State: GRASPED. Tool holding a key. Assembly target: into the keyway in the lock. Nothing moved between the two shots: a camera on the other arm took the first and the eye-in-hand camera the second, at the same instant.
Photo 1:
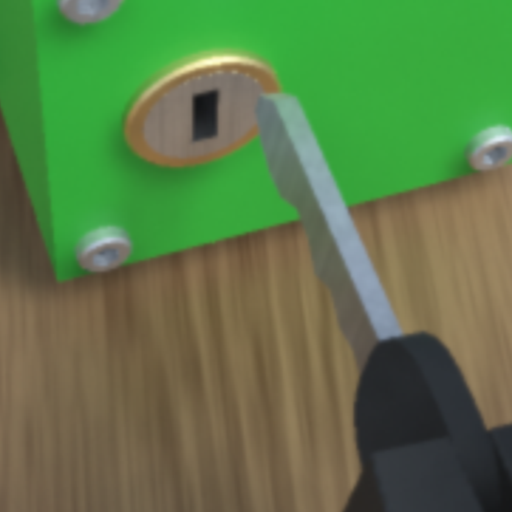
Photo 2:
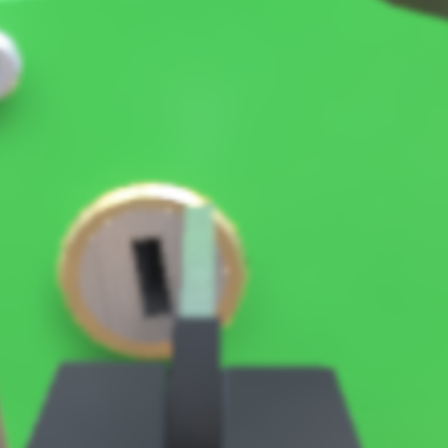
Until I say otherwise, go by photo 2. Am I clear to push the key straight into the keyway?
Not yet. Turn the key 9 deg counterclockwise, as seen from its rear end. Shift the key 0.4 cm left and 0.7 cm farther from the camera. Then slide it straight in.
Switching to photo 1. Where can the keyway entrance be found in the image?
(204,115)
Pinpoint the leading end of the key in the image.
(268,101)
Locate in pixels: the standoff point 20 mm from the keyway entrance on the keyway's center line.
(266,264)
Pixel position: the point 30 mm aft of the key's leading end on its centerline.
(372,339)
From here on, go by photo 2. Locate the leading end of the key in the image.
(198,231)
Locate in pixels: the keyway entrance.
(152,277)
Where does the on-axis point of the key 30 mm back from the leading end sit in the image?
(195,385)
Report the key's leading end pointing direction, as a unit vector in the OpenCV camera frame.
[0.04, -0.47, 0.88]
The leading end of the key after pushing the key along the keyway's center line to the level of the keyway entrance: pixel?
(199,212)
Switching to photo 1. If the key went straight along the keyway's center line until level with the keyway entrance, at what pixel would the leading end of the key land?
(253,69)
